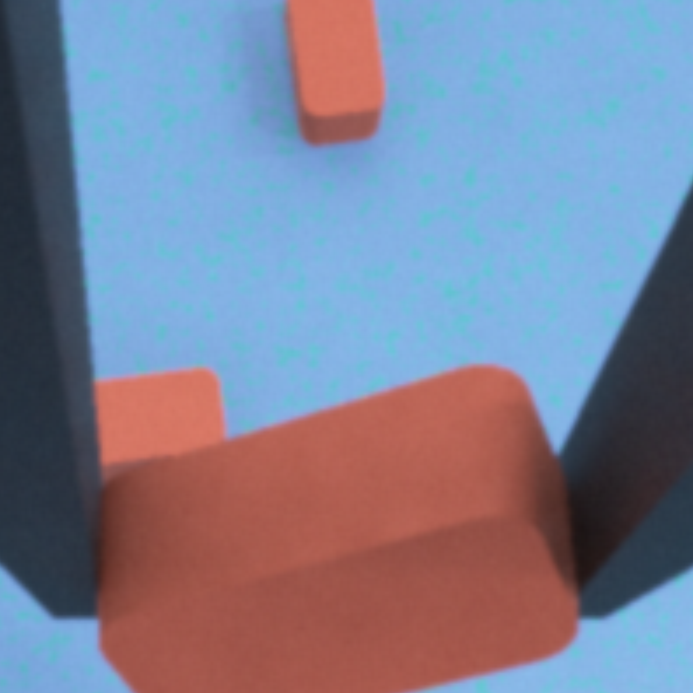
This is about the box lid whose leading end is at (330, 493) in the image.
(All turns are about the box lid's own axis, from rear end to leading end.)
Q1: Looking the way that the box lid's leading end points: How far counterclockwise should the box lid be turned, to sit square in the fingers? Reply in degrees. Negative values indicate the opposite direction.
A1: -24
